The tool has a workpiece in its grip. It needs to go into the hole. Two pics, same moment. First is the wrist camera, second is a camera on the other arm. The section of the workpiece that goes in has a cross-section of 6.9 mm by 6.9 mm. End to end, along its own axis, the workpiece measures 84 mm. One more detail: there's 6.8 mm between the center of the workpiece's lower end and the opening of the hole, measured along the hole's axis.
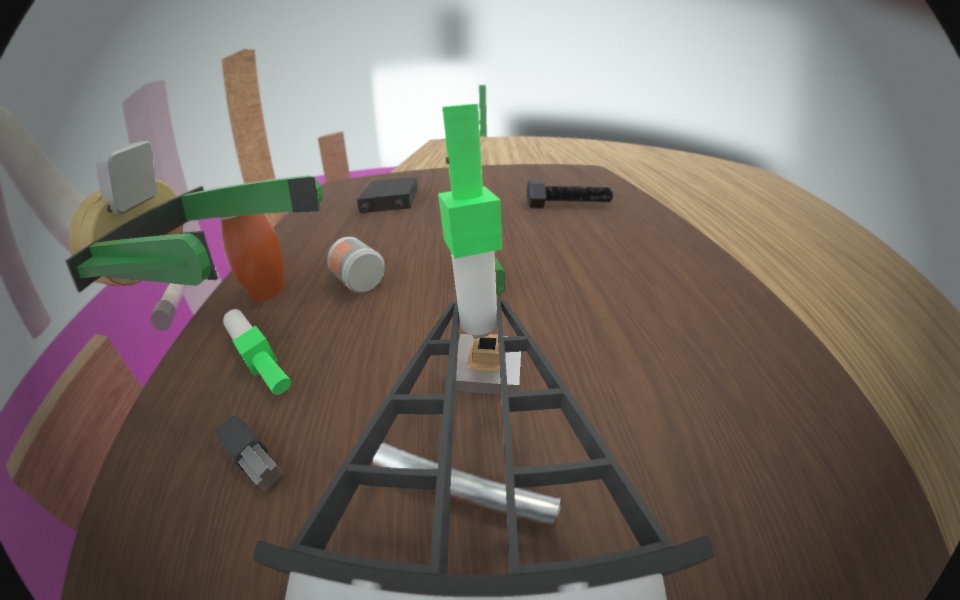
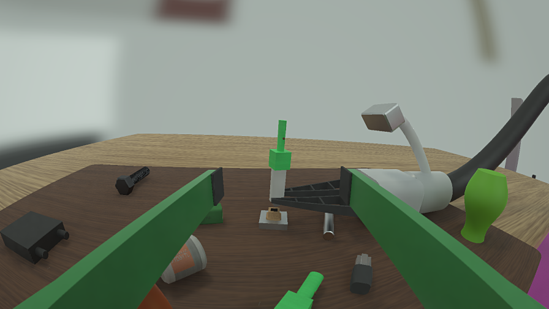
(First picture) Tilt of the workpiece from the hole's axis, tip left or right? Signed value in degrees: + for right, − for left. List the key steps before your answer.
Tip at (479, 333)
50 mm back along its center line: (469, 214)
If it were straight, that would be at (474, 213)
The difference has a component of 5.5 px left
At about 3.17 px/mm, that's 5.5 / 3.17 = 1.7 mm
Its upper end leans asin(1.7 / 50) = 2° that way, so its tip points right
Final answer: 2

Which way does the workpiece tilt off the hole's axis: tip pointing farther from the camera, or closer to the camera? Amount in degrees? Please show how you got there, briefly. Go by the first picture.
If it were straight, the workpiece would be seen about 49° from end-on
It's seen about 48° from end-on
Its upper end leans 49 - 48 = 1° closer to the camera, so its tip points farther from the camera
Final answer: Farther, 1 degree

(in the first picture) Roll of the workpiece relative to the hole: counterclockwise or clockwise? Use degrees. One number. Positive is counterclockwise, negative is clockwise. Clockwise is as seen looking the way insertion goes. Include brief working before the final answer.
Across its tip, its midline runs from (473, 335) to (485, 331)
Matched to the hole, that would run from (473, 333) to (486, 333)
So it's rolled about 24° counterclockwise
Final answer: 24

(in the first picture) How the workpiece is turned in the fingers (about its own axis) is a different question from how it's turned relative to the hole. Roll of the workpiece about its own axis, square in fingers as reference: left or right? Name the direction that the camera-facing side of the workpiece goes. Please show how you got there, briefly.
Across its tip, its midline runs from (473, 335) to (485, 331)
Square in the fingers, that would run from (473, 333) to (486, 333)
So it's rolled about 17° right
Final answer: Right
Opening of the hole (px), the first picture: (487, 343)
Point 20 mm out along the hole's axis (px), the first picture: (486, 304)
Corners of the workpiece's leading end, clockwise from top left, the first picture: (471, 330), (483, 327), (487, 335), (475, 339)
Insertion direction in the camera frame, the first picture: [0.03, 0.81, 0.58]
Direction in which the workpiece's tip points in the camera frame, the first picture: [0.06, 0.80, 0.59]
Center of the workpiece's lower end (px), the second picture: (276, 205)
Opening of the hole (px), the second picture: (274, 209)
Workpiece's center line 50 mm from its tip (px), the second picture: (279, 157)
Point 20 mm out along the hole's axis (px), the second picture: (275, 192)
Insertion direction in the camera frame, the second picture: [-0.05, 0.98, 0.19]
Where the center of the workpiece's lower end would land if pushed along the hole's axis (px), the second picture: (275, 211)
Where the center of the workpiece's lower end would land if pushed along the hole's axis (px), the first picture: (480, 345)

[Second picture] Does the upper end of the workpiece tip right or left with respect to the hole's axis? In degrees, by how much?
Right, 1 degree
